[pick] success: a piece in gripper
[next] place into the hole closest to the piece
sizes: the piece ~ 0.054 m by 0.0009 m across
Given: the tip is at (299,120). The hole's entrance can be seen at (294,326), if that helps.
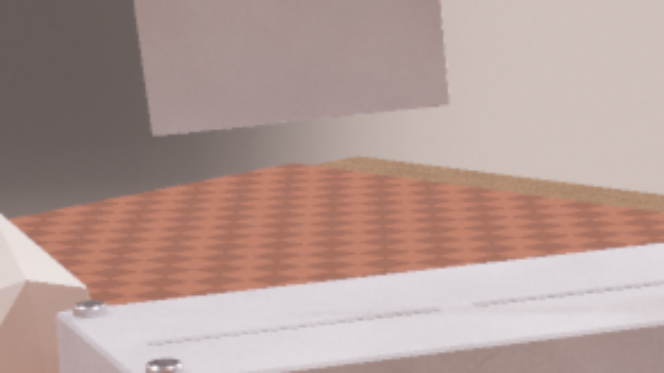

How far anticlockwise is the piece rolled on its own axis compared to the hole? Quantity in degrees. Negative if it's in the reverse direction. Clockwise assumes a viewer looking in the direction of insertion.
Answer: -27.6
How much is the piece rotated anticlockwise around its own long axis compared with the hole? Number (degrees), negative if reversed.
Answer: -27.6
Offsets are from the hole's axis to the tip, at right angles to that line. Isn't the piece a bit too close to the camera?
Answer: No
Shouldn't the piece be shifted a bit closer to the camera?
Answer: Yes
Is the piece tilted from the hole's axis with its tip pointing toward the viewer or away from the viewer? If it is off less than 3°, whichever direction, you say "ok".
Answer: ok
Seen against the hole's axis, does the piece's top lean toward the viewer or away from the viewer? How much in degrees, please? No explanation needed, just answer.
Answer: Toward, 1.6°
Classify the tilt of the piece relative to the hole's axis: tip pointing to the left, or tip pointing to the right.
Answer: Right
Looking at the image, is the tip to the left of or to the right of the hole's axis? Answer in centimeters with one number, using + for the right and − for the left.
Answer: 0.19
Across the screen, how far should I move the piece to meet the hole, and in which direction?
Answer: 1.9 mm to the left
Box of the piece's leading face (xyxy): [160, 105, 442, 135]
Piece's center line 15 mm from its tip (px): (289,35)
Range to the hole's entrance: 41.6 cm
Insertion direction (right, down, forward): [0.05, 0.94, 0.35]
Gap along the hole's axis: 3.63 cm
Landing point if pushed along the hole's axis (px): (304,319)
